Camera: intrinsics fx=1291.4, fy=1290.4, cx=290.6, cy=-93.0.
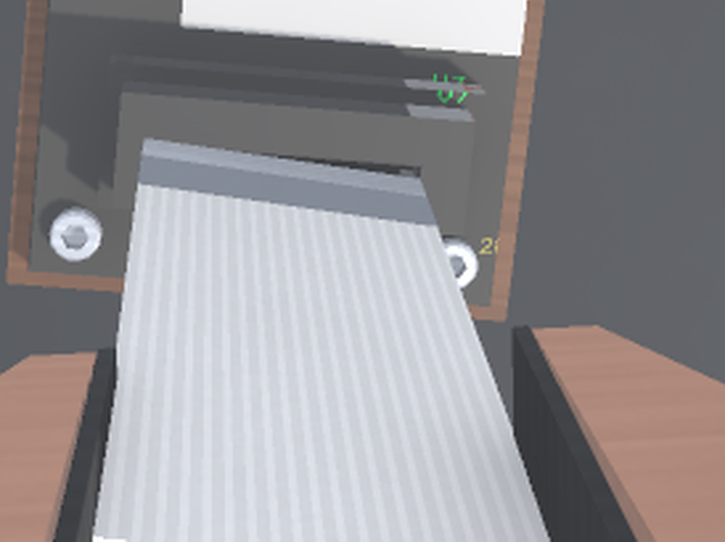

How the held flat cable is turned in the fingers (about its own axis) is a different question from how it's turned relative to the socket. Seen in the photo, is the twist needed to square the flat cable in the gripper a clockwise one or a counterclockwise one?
It's a counterclockwise twist.
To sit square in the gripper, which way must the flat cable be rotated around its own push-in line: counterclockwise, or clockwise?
It must be rotated counterclockwise, by 12 degrees.
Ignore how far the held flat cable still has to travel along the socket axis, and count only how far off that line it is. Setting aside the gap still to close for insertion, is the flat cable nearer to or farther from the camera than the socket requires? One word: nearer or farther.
nearer
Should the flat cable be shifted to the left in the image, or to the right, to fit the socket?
It should be shifted to the right.
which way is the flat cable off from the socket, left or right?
left
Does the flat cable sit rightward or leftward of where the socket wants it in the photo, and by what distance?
Leftward, 1.1 mm
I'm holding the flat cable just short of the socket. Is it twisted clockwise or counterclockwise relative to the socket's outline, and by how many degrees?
Clockwise, 5 degrees.
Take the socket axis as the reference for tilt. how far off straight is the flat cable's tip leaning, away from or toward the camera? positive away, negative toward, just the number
-6°
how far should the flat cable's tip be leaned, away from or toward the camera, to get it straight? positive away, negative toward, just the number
+6°
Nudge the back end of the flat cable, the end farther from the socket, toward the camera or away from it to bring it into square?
Toward the camera
